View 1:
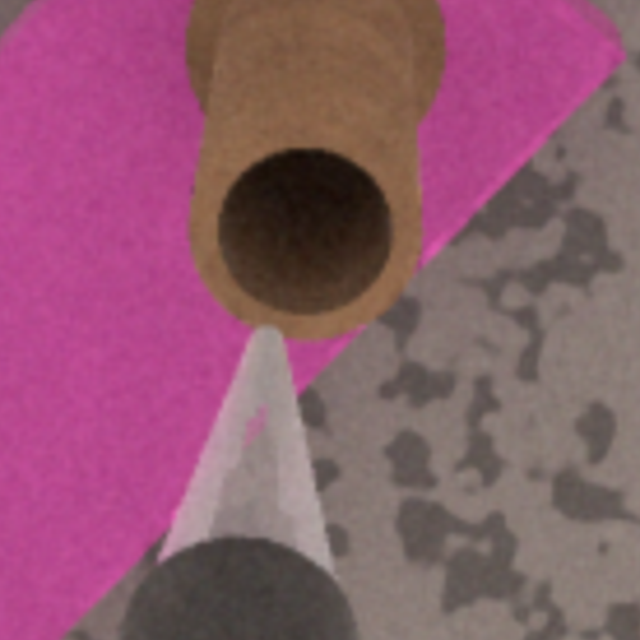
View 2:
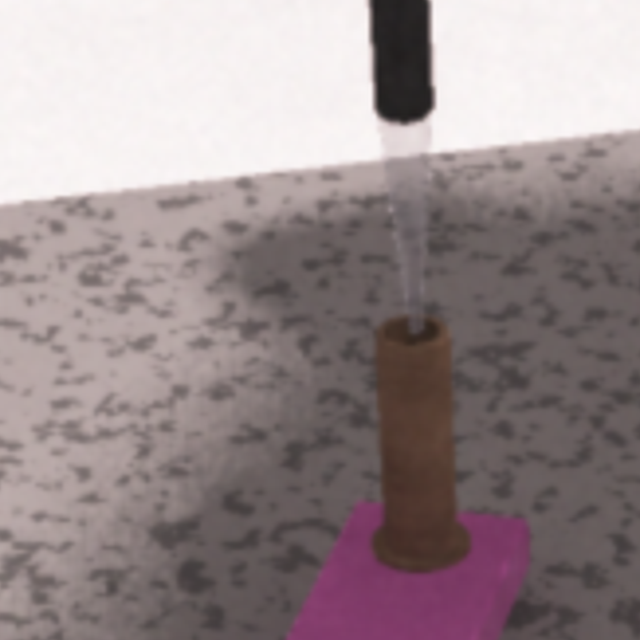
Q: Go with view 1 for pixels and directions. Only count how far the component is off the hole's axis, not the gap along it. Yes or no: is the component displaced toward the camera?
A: No
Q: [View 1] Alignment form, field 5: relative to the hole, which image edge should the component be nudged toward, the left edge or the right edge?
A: Right edge
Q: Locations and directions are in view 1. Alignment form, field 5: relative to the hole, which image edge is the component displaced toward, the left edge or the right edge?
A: Left edge
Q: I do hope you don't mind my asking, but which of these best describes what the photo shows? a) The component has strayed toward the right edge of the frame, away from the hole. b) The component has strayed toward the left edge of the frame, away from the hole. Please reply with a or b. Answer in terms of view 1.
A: b
